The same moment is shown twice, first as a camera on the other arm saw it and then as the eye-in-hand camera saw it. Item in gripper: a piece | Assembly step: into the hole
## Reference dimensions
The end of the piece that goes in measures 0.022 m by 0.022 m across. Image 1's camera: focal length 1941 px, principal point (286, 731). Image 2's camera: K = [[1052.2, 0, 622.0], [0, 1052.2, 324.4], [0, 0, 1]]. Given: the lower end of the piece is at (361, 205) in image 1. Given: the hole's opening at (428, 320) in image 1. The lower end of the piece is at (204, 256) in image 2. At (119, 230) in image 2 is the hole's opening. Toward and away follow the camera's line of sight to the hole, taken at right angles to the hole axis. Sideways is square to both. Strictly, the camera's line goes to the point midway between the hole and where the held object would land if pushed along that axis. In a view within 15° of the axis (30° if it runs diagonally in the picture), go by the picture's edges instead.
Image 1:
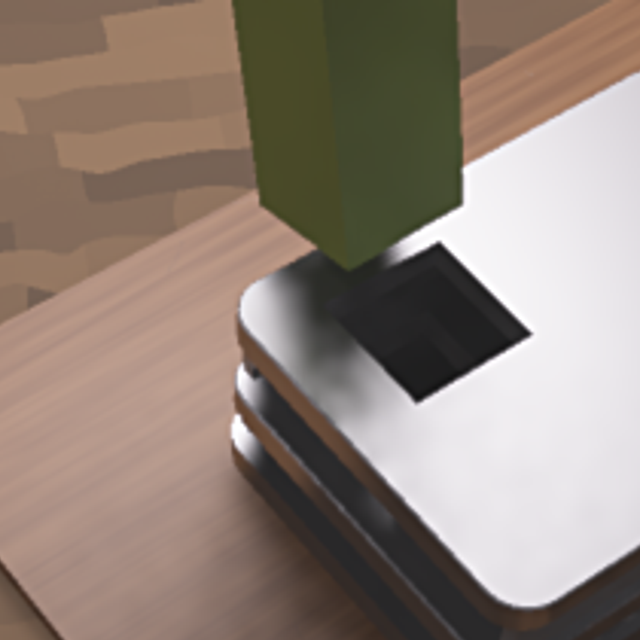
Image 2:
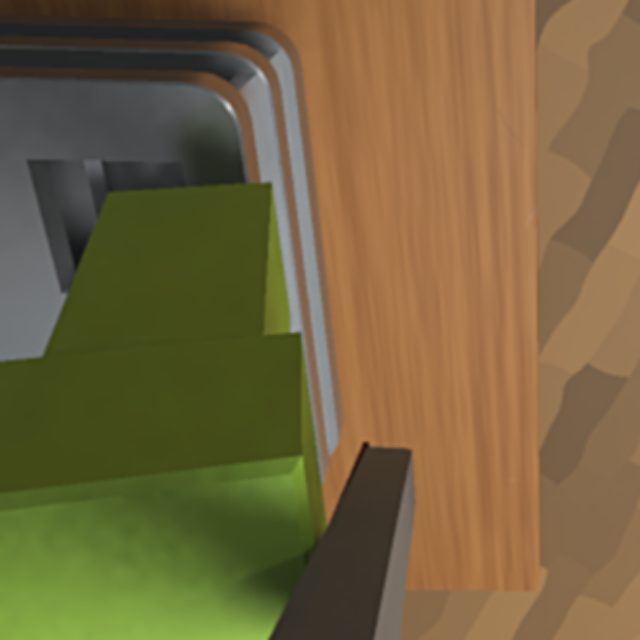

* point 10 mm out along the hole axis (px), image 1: (436, 275)
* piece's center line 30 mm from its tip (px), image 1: (345, 23)
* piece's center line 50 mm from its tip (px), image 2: (169, 452)
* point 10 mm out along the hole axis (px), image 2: (92, 258)
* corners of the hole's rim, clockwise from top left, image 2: (26, 159), (180, 162), (205, 296), (61, 293)
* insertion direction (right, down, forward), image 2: [-0.02, -0.49, 0.87]
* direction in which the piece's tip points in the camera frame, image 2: [-0.26, -0.48, 0.84]
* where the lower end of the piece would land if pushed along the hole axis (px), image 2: (226, 227)
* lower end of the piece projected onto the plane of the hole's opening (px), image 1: (356, 253)

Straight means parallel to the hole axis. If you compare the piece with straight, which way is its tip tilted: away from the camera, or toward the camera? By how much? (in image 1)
Toward the camera, 10 degrees

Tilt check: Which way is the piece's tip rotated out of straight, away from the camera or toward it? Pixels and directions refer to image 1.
The tip is rotated 10° toward the camera.

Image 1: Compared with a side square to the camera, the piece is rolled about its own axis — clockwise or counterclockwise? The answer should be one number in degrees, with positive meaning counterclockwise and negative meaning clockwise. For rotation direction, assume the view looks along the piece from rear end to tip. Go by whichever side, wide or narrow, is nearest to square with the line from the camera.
35

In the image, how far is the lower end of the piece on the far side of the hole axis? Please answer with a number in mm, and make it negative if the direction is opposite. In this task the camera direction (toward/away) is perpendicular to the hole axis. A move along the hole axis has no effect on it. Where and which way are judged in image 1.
11.2

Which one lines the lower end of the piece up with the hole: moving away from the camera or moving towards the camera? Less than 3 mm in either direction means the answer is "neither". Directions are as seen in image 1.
towards

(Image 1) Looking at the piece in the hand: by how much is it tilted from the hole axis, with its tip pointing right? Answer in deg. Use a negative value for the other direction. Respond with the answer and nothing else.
10

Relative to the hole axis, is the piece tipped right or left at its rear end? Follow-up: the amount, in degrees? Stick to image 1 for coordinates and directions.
left, 10 degrees

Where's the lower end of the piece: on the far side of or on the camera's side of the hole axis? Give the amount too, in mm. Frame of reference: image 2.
camera's side, 12.0 mm

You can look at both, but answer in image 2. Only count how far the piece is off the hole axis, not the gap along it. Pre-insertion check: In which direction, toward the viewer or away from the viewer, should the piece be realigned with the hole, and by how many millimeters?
Away from the viewer, 12.0 mm
